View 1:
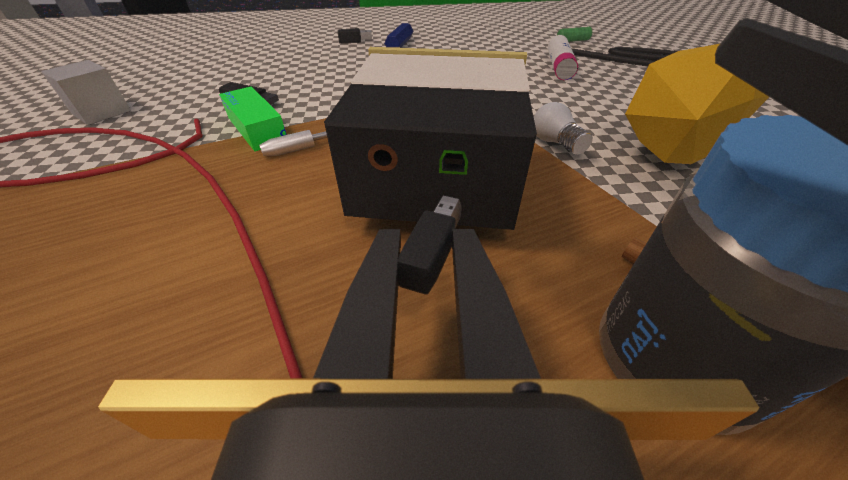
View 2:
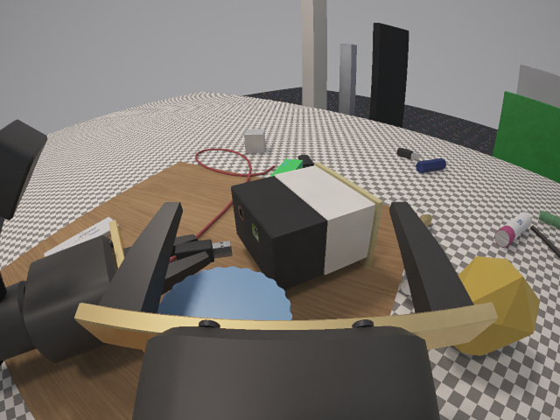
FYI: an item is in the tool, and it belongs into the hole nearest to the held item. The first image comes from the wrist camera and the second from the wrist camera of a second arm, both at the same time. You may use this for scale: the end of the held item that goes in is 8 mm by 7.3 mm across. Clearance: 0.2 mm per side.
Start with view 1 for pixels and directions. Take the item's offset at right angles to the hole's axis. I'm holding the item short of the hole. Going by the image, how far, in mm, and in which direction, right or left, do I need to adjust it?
1 mm, left
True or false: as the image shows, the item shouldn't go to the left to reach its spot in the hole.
False
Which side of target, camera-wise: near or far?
Far.
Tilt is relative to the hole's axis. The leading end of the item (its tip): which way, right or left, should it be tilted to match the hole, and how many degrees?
Left, 13°
